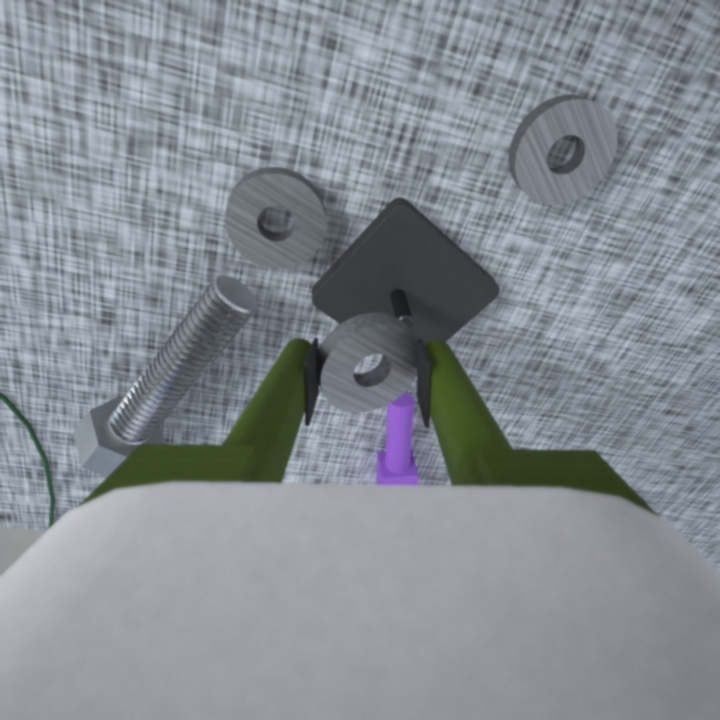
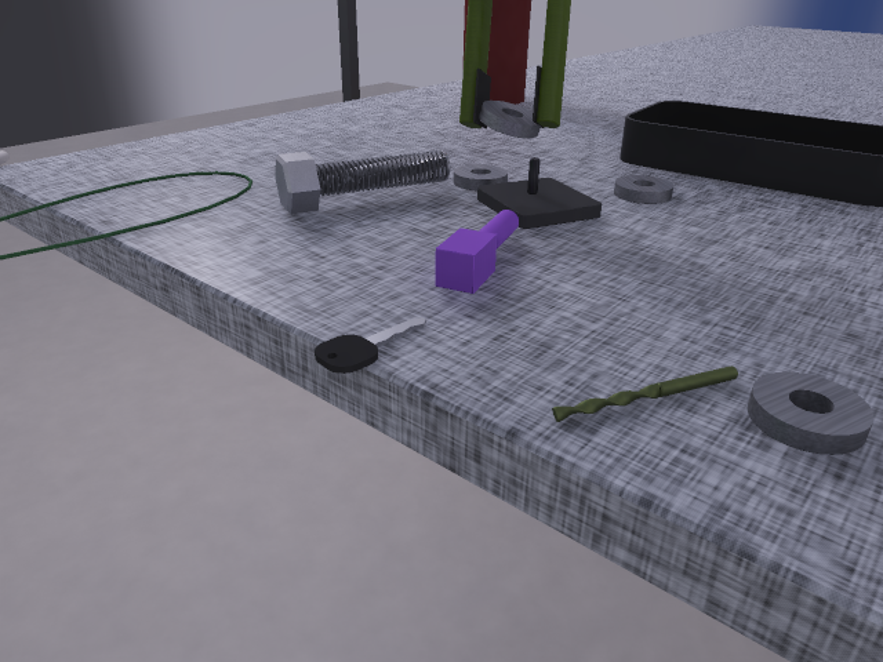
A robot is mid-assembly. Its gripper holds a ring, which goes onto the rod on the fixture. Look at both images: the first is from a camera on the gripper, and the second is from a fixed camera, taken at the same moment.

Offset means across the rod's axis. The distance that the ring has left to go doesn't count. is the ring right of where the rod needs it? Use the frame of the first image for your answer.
no
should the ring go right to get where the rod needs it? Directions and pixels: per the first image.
yes
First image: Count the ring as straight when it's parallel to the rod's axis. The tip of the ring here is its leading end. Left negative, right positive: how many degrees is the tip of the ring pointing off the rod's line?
-15.0°
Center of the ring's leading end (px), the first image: (364, 357)
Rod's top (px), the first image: (405, 323)
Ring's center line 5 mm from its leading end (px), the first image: (369, 365)
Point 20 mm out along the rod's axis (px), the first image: (414, 355)
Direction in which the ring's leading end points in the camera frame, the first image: [-0.35, -0.56, 0.75]
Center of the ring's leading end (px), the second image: (508, 125)
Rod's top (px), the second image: (535, 158)
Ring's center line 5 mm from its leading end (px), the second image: (511, 117)
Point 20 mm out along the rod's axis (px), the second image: (537, 124)
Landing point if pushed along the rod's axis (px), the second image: (506, 155)
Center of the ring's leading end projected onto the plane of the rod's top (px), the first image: (360, 329)
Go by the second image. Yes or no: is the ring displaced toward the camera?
No
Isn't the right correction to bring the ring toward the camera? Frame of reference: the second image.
Yes
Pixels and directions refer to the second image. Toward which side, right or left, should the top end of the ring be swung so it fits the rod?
left
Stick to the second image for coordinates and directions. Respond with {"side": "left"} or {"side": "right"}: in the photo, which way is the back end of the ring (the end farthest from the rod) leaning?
{"side": "right"}
